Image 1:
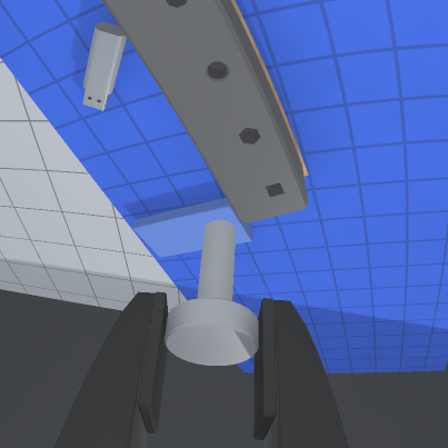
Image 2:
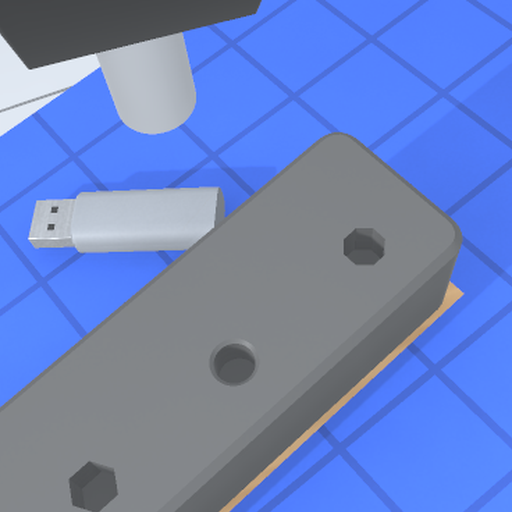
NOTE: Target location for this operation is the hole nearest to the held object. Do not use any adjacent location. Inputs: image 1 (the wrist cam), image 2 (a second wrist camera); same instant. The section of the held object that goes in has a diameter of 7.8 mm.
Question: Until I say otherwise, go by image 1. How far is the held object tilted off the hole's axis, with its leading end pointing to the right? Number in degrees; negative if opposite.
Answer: 1

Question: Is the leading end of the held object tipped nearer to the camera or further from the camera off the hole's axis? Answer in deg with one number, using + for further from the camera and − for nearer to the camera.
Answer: 0

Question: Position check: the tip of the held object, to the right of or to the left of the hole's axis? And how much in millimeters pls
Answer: Right, 4 mm

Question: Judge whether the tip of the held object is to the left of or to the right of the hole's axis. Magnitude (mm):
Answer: Right, 4 mm

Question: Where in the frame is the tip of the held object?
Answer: (220, 227)

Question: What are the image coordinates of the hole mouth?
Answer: (217, 71)

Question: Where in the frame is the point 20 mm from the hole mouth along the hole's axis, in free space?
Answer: (215, 95)

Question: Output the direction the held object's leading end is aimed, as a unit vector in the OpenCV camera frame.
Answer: [0.09, -0.84, 0.53]

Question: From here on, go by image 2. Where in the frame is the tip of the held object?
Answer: (158, 106)

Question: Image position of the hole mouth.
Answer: (234, 362)

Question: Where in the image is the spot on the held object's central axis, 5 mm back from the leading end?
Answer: (148, 72)

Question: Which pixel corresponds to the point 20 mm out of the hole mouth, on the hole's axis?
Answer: (222, 323)

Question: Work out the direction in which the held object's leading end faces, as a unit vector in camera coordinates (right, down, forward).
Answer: [0.09, 0.37, 0.93]

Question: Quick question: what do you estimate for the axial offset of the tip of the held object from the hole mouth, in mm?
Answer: 86 mm

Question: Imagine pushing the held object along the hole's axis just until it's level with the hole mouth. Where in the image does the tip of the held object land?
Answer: (240, 380)

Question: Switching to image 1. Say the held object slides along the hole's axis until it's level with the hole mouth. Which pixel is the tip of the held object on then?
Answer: (227, 71)
